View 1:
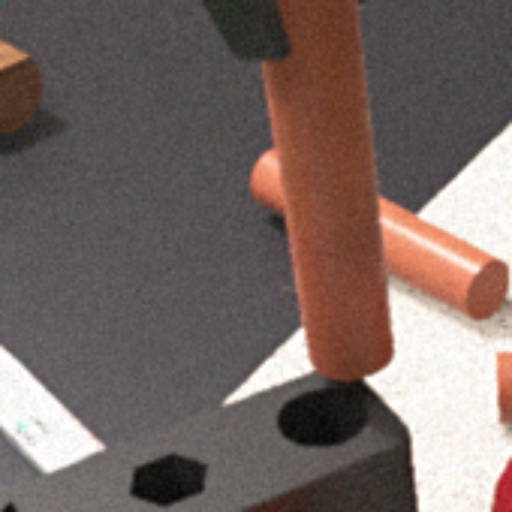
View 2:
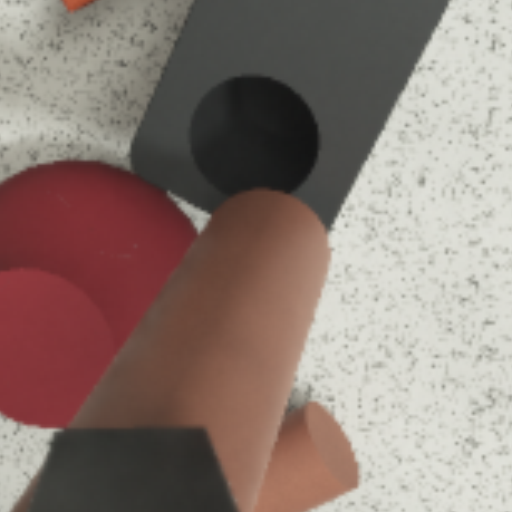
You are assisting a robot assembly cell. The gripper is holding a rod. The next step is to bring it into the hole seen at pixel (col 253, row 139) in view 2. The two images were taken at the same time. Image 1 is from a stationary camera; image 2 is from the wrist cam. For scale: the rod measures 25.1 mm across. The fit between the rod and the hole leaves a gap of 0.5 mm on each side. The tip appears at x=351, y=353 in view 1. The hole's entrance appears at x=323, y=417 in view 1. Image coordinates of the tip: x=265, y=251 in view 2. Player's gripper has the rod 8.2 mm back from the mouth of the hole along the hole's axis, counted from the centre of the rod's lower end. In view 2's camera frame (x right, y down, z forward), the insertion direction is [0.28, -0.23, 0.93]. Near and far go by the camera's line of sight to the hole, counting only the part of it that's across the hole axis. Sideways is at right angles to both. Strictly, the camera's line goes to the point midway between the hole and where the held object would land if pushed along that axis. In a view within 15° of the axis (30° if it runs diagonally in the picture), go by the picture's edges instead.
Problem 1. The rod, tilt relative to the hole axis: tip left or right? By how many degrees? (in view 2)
0°
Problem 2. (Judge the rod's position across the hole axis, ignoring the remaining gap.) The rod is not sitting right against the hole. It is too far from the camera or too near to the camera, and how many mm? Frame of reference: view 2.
Too far from the camera, by 15.8 mm.
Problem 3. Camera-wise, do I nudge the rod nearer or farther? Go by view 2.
nearer
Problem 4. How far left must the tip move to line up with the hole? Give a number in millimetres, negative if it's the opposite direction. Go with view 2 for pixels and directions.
+13.0
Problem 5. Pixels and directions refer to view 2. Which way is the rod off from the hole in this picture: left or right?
right
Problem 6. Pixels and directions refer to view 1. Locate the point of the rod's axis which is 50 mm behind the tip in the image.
x=332, y=205
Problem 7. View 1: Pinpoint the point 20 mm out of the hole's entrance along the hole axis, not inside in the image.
x=314, y=362
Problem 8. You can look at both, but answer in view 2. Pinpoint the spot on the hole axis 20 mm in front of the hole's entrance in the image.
x=233, y=167
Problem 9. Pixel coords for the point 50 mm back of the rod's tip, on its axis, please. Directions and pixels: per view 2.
x=210, y=363
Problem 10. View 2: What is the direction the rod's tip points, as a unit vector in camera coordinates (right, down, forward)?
[0.28, -0.23, 0.93]
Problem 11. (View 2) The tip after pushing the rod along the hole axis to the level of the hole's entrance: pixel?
x=272, y=237
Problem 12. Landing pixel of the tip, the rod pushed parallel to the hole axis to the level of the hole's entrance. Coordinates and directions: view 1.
x=354, y=375
